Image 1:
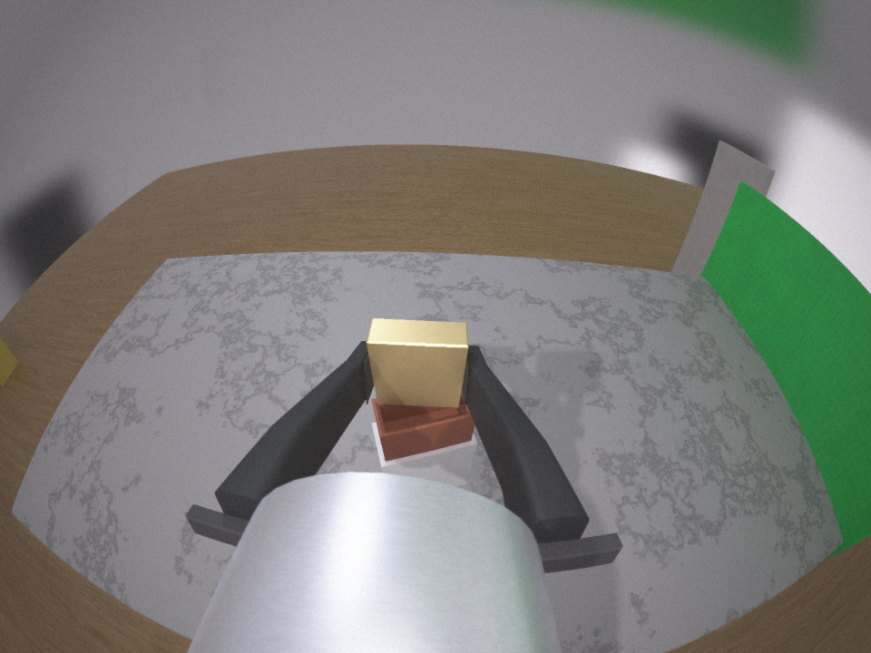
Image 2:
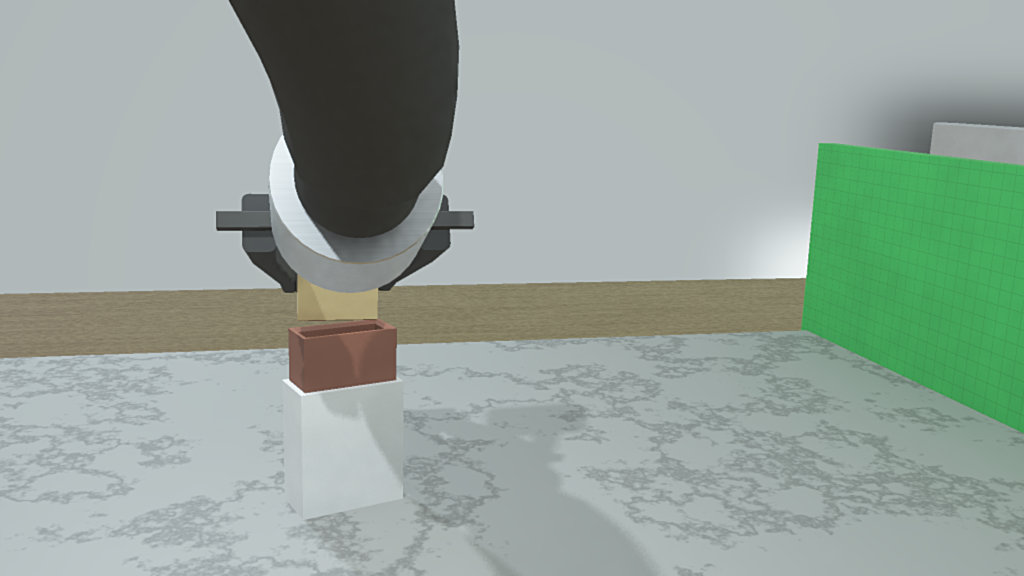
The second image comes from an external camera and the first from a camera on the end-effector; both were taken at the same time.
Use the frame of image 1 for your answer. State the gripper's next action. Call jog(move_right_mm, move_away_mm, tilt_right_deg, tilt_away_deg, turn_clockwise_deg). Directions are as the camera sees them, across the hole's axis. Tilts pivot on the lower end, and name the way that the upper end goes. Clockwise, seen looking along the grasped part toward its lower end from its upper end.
jog(2.7, -5.3, 0, 2, -18)
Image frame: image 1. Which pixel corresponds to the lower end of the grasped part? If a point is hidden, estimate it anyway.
[418, 394]
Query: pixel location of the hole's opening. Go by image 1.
[423, 407]
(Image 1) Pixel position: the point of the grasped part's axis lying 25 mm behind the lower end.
[418, 369]
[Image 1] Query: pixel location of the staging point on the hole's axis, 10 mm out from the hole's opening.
[423, 398]
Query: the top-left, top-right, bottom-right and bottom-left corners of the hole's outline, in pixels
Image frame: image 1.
[378, 403], [458, 386], [468, 411], [385, 430]
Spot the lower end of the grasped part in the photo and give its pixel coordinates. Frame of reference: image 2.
[337, 317]
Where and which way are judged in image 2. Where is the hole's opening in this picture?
[342, 328]
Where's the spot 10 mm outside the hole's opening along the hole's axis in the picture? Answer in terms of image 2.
[342, 312]
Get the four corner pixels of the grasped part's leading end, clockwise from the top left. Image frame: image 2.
[298, 314], [373, 313], [376, 319], [298, 321]
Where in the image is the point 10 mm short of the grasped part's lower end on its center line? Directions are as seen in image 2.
[337, 301]
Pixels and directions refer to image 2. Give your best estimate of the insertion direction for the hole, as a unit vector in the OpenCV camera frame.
[-0.03, 0.98, 0.21]
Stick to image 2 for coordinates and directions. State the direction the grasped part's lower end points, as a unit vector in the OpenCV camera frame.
[-0.05, 0.97, 0.24]
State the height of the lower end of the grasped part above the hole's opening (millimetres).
5.7 mm
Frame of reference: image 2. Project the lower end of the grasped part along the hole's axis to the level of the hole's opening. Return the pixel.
[337, 326]
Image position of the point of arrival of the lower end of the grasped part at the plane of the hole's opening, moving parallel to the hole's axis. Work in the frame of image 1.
[418, 400]
